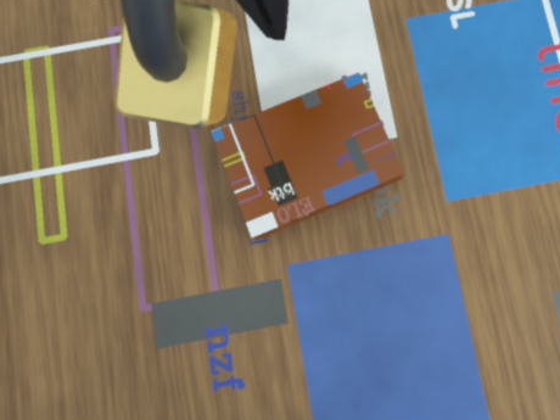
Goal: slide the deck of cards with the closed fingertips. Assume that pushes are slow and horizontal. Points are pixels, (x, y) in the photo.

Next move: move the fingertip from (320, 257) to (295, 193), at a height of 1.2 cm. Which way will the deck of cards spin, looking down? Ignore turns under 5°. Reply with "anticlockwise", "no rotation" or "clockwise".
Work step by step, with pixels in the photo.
In the photo, it goes mostly up.
The center of mass is at (308, 155).
The push's line passes left of the center of mass.
Pushing up, left of the center of mass, turns it clockwise.
Answer: clockwise
